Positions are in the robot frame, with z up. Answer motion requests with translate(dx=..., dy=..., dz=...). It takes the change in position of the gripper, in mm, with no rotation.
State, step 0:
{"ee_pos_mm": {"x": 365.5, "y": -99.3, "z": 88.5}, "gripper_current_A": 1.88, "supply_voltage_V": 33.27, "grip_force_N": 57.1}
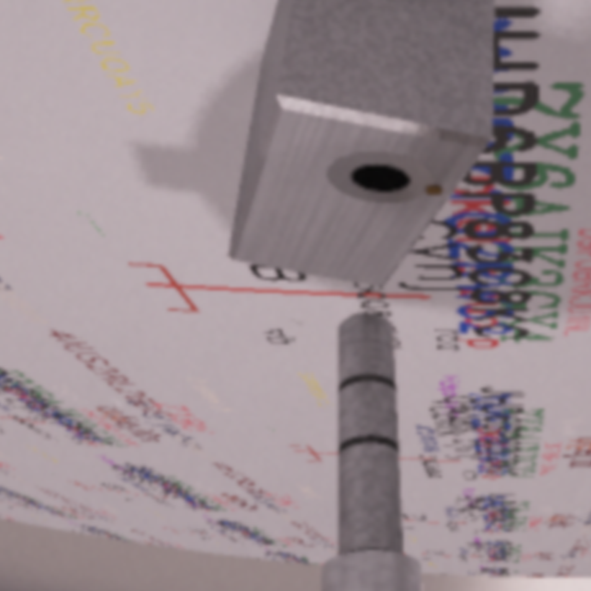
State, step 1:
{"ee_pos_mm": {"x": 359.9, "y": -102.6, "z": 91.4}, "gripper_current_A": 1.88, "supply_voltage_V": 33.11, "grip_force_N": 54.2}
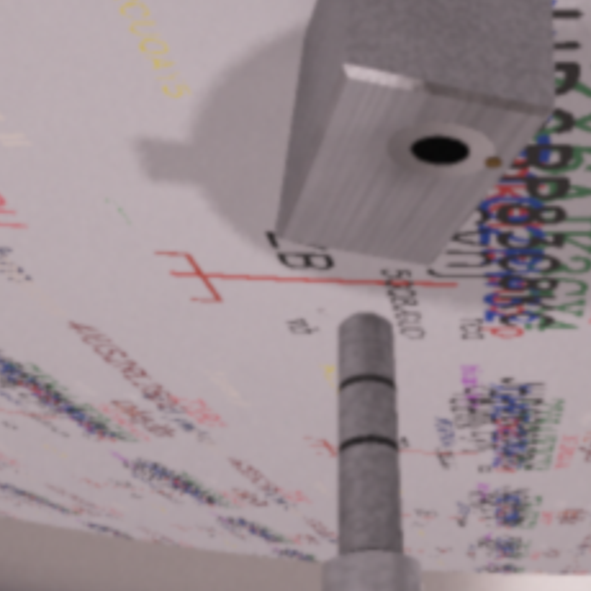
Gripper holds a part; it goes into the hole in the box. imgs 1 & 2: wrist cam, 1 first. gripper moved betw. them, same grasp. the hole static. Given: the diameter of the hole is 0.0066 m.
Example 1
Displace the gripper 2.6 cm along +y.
translate(dx=0.0, dy=26.0, dz=0.0)
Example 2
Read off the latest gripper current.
1.88 A
